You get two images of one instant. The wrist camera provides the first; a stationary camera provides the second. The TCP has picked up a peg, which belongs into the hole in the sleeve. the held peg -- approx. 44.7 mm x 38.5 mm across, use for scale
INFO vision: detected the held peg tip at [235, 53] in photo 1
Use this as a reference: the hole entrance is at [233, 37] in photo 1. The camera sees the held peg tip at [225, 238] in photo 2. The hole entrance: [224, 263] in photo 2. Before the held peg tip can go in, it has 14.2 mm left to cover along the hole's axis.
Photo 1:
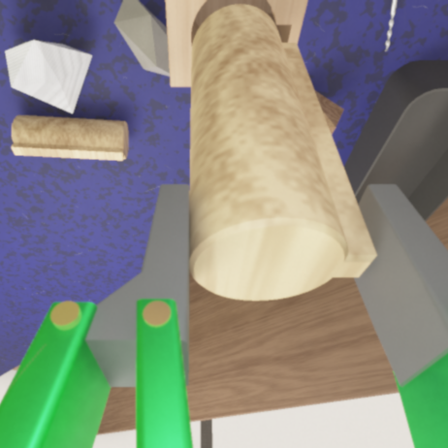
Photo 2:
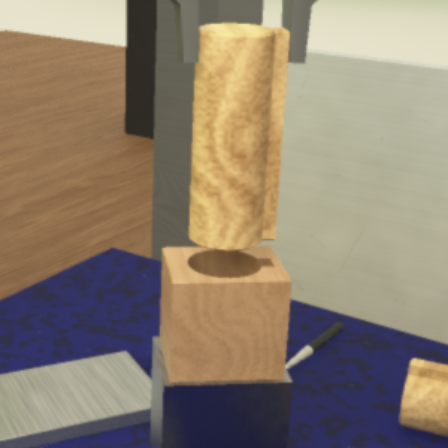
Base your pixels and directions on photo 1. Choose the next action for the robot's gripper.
It's lined up and straight, so push it straight in.
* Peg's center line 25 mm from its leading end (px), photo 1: [239, 84]
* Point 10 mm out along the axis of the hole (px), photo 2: [225, 245]
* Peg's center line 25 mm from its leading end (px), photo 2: [227, 193]
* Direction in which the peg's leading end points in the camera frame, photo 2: [-0.02, 0.94, 0.35]
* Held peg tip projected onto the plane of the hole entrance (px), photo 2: [224, 263]
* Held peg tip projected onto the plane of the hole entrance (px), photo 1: [232, 38]
